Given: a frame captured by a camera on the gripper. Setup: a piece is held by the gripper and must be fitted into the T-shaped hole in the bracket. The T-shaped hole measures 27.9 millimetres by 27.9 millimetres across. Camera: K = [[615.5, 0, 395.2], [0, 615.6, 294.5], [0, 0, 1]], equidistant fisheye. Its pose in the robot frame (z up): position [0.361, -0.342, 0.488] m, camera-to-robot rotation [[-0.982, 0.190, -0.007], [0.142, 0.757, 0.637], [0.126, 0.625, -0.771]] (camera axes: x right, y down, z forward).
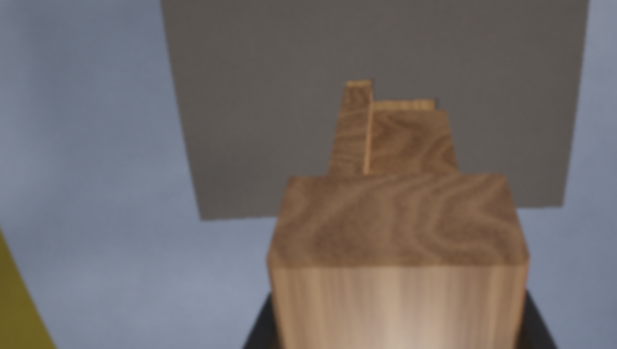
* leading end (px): (396, 131)
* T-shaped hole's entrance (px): (391, 121)
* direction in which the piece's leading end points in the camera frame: [0.00, -0.63, 0.78]
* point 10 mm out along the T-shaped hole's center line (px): (393, 133)
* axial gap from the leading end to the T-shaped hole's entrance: 25.6 mm
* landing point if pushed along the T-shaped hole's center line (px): (392, 98)
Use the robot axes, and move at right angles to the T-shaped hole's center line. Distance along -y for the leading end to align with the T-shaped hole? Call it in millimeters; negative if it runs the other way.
-7.6
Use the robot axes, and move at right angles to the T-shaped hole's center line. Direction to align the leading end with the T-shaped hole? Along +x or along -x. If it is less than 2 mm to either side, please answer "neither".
neither
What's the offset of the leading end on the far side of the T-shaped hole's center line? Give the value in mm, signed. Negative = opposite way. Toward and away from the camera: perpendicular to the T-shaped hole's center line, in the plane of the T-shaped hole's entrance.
-7.6
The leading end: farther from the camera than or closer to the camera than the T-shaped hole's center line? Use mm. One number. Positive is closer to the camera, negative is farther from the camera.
7.6
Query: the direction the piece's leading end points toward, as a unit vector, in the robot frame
[-0.12, 0.01, -0.99]
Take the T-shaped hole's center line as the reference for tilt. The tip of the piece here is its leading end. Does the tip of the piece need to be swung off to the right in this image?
No.
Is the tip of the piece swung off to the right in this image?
Yes.
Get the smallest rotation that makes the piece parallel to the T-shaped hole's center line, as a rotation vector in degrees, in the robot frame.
[0, -3, 0]
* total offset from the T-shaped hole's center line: 7.7 mm
